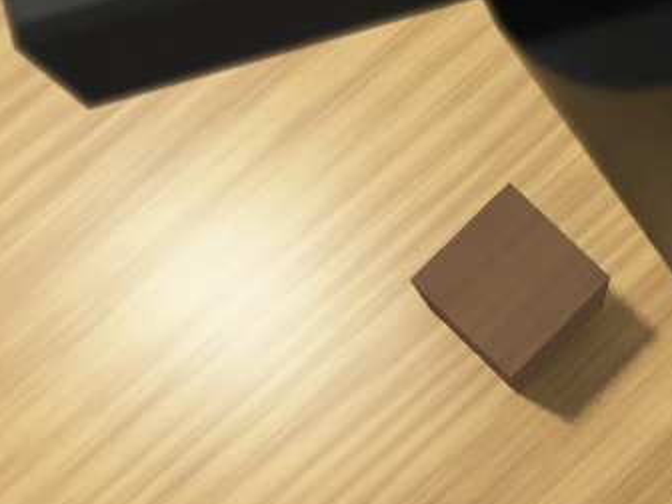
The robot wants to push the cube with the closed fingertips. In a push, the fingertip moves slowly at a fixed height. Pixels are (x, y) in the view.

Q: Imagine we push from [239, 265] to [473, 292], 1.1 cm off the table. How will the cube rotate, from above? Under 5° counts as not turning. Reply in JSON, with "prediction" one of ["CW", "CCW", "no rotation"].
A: {"prediction": "CCW"}
